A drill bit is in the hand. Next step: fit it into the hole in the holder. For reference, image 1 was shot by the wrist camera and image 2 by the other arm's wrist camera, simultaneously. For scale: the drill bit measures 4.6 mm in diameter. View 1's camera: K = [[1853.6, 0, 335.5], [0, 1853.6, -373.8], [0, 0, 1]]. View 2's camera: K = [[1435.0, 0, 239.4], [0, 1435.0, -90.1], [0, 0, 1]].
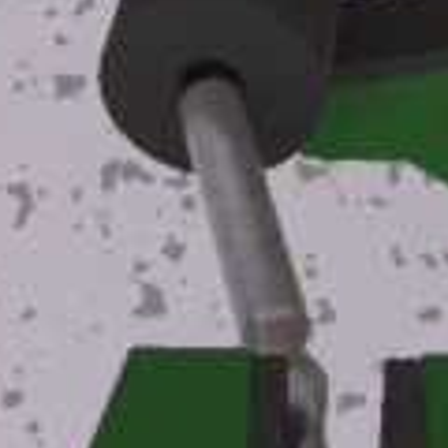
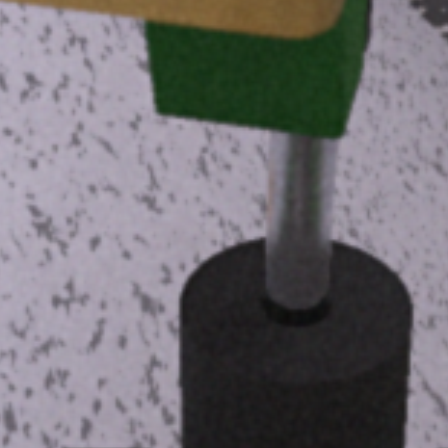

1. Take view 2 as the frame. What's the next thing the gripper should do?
Tilt the drill bit's tail end 19 deg to the far side, pivoting on its leading end. Then push it straight in.
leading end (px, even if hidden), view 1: (208, 102)
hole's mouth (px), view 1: (211, 88)
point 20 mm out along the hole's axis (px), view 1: (164, 288)
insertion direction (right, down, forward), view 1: [0.09, -0.42, 0.90]
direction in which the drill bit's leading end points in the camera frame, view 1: [-0.23, -0.36, 0.90]
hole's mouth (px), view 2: (295, 303)
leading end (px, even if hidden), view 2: (296, 285)
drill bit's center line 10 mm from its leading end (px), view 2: (300, 200)
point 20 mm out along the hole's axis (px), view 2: (301, 61)
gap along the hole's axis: 2 mm
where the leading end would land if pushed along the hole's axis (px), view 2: (296, 304)
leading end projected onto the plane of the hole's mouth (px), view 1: (212, 87)
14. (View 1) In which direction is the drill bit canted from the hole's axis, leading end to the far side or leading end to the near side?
far side
